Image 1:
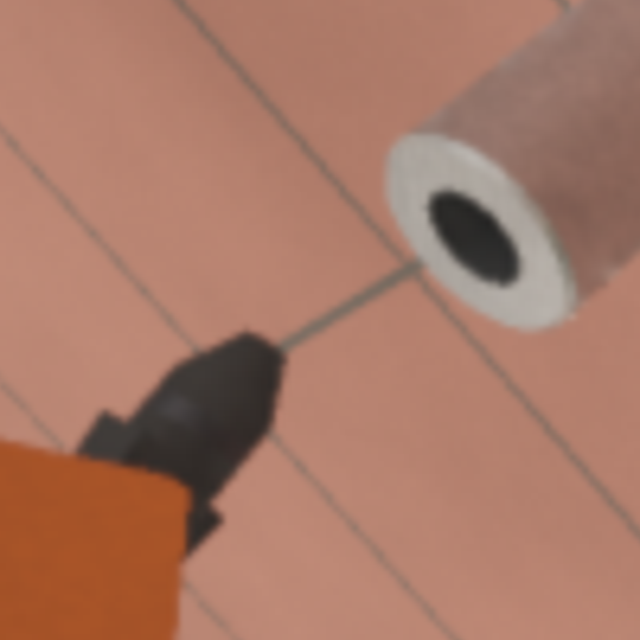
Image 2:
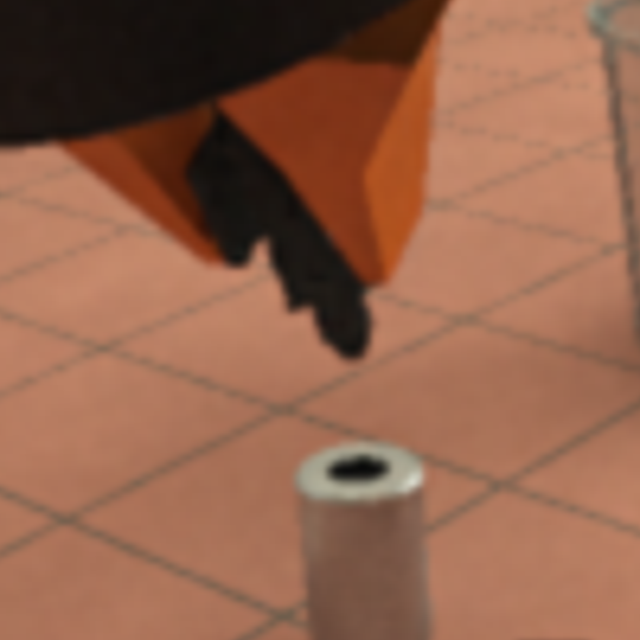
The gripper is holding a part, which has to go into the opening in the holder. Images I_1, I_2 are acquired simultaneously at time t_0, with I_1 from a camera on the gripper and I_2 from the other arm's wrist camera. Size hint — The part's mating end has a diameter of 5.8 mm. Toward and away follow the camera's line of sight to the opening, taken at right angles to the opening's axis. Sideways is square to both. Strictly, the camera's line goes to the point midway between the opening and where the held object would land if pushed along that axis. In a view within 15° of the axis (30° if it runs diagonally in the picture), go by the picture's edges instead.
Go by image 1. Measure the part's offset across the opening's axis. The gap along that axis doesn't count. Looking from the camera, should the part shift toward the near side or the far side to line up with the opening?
Near side
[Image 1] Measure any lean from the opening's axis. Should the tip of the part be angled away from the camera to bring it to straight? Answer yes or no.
yes
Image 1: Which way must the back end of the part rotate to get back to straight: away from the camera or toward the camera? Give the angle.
Toward the camera, 8.7°
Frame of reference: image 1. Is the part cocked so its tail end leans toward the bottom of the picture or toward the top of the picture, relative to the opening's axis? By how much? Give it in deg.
down, 11.6°
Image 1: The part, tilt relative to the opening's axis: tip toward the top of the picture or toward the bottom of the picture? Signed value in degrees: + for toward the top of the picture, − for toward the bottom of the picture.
11.6
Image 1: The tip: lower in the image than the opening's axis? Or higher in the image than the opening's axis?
higher
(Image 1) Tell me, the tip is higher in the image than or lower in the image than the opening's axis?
higher
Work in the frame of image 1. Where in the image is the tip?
[265, 346]
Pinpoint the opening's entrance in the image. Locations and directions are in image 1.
[474, 238]
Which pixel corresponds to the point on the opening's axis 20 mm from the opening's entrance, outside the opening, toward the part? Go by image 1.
[176, 489]
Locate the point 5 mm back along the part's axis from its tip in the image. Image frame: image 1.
[198, 427]
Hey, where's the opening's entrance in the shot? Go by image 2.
[358, 469]
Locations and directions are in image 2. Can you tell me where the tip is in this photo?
[356, 356]
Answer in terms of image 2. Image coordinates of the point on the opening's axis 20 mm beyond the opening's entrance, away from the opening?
[345, 290]
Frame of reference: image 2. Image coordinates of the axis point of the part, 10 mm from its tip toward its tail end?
[326, 271]
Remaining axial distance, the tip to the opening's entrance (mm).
11.6 mm
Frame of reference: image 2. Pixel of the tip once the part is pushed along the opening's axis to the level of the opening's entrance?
[363, 456]
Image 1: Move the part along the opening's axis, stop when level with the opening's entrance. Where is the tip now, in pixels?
[431, 210]
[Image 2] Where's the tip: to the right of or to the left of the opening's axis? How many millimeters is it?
right, 0.6 mm
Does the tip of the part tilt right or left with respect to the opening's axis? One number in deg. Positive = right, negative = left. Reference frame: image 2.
14.1
